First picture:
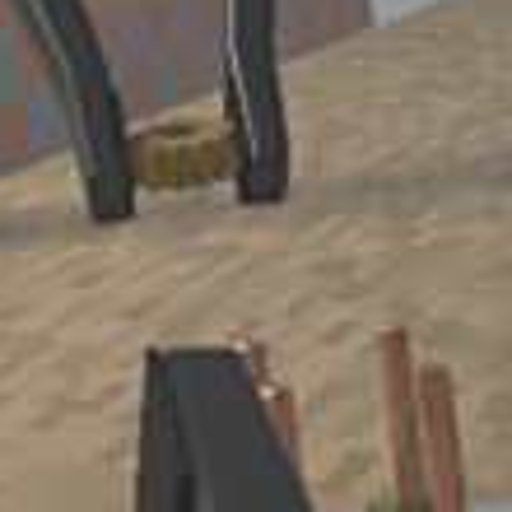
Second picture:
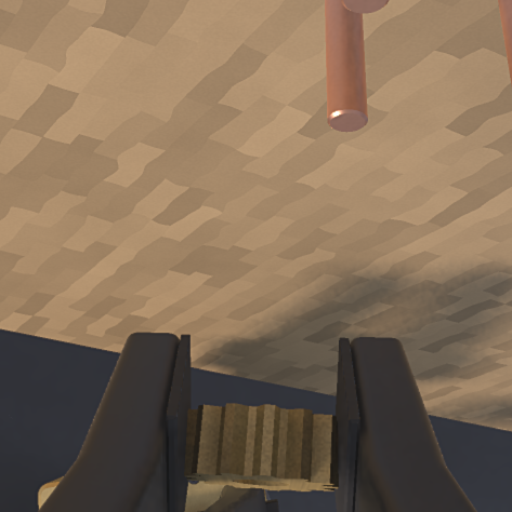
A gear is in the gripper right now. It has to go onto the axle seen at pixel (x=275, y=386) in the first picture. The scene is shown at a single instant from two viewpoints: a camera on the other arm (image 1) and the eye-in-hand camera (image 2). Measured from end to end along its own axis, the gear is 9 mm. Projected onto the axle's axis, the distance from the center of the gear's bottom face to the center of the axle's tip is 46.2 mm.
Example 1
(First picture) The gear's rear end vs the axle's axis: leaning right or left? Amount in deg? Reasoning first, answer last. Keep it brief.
Leading end at [187, 174]
10 mm back along its center line: [178, 125]
If it were straight, that would be at [180, 124]
The difference has a component of 2.0 px left
At about 5.09 px/mm, that's 2.0 / 5.09 = 0.4 mm
Its rear end leans asin(0.4 / 10) = 2° that way, so its leading end points right
Answer: left, 2°

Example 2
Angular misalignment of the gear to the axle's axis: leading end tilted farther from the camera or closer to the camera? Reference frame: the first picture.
farther

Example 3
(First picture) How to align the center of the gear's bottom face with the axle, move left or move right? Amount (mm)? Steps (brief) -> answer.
Leading end at [187, 174], axle at [275, 386]
Gap along the axis ≈ 46.2 mm
Pushed straight on, it lands at [217, 403]
Its miss has a component of 60.3 px left
Scale that way ≈ 5.04 px/mm
Offset = 60.3 / 5.04 = 12.0 mm
Answer: right, 12.0 mm

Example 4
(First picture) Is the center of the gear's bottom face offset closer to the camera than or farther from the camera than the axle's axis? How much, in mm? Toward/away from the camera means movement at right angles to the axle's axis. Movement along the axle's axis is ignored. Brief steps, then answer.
The first picture: leading end at [187, 174], axle at [275, 386]
The second picture: leading end at [265, 417], axle at [347, 122]
Let g be the gap along the axis, d the offset away from the first picture's camera, and s the offset to the right in the first picture
s ≈ -12.0 mm
In the first picture it looks 41.2 mm out along the axis: 0.95 g + 0.32 d + 0.01 s = 41.2
In the second picture it looks 41.7 mm out along the axis: 0.85 g - 0.52 d + 0.11 s = 41.7
Solving: g = 46.0 mm, d = -7.5 mm
Answer: closer, 7.5 mm
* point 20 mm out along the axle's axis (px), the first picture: [262, 288]
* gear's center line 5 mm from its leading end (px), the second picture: [262, 454]
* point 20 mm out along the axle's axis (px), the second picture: [351, 233]
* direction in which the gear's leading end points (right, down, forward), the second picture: [0.07, -0.88, 0.47]
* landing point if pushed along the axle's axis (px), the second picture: [270, 140]

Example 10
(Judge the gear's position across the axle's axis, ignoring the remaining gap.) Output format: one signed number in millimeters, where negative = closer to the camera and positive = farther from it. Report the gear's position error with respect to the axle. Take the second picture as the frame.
5.5

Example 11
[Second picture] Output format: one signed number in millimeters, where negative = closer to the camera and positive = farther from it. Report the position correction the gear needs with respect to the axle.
-5.5
